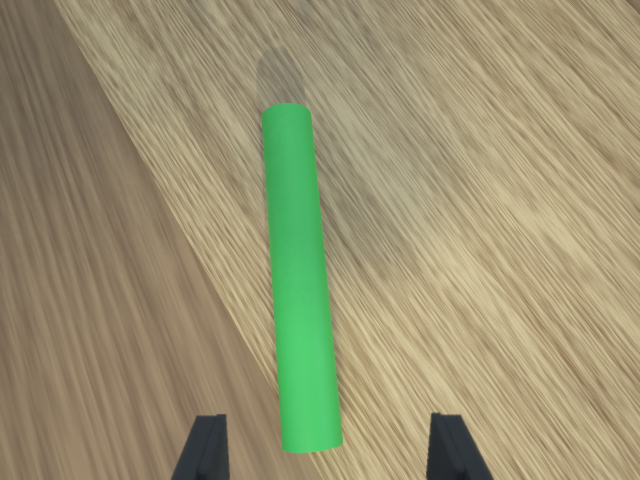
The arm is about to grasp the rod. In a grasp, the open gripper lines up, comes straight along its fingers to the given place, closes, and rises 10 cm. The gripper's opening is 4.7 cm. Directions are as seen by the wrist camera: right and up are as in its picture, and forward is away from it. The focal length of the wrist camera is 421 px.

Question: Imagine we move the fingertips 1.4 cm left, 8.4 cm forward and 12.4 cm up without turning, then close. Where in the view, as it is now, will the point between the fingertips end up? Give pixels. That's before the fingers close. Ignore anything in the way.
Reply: (293, 66)

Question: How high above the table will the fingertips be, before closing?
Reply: 6.3 cm

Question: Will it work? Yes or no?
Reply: No
